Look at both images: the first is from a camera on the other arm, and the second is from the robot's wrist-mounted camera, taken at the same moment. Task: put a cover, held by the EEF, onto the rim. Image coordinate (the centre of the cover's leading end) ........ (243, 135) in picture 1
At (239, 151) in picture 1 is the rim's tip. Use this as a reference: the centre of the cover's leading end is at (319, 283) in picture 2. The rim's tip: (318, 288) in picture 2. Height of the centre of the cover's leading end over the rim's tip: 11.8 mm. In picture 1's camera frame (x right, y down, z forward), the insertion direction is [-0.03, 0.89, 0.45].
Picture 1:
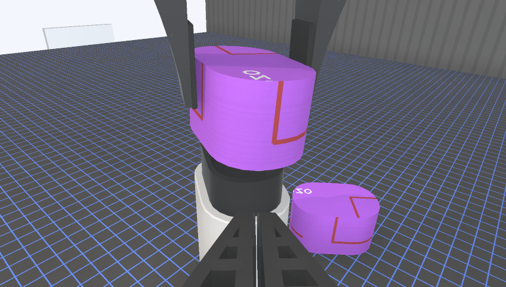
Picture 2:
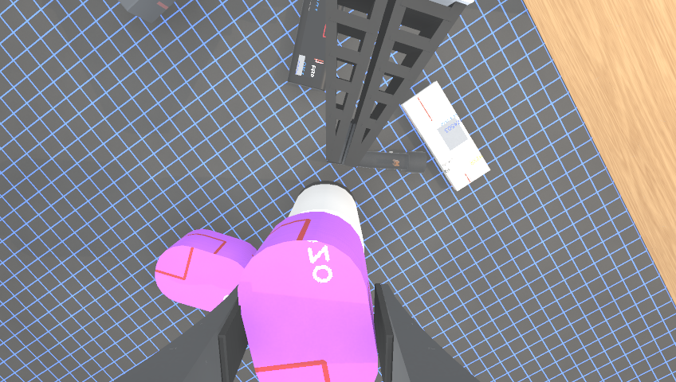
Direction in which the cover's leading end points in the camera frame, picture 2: [0.05, -0.21, 0.98]
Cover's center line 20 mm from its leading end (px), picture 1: (246, 89)
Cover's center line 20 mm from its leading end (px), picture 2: (313, 310)
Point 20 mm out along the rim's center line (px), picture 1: (240, 110)
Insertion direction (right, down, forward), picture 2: [0.00, -0.22, 0.98]
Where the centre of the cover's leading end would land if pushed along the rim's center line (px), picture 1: (242, 160)
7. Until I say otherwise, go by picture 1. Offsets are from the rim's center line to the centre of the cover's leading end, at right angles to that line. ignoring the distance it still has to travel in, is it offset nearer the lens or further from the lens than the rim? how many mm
nearer the lens, 8 mm
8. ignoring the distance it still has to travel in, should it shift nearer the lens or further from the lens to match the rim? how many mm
further from the lens, 8 mm
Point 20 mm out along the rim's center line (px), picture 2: (316, 314)
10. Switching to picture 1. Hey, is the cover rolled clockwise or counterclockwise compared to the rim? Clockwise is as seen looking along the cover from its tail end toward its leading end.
Counterclockwise
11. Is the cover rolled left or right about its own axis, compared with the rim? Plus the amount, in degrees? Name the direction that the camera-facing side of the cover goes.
10° right
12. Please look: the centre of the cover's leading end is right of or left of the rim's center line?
Right
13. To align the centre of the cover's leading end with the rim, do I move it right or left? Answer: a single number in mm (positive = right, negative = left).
-1
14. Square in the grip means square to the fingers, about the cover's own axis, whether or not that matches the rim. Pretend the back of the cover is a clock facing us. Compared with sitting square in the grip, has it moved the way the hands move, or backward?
It has moved backward, 10°.
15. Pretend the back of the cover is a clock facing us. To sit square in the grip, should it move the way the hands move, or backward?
It should move the way the hands move, 10°.
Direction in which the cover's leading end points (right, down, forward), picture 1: [-0.08, 0.89, 0.44]
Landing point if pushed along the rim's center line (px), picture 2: (320, 270)
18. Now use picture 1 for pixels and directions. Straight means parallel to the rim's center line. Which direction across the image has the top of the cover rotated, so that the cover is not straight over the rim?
Right
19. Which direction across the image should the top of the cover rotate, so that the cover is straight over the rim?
Left
